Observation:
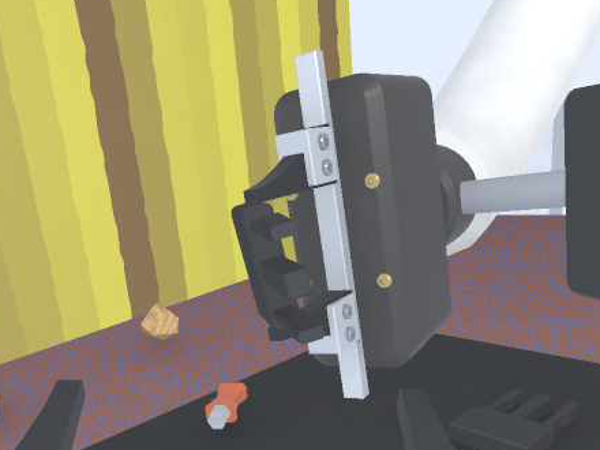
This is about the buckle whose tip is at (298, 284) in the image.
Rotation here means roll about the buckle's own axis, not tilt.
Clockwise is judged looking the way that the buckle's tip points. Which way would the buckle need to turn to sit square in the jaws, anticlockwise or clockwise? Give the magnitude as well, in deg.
anticlockwise, 5 deg

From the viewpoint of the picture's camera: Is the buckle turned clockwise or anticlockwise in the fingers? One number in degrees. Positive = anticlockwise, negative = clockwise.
+5
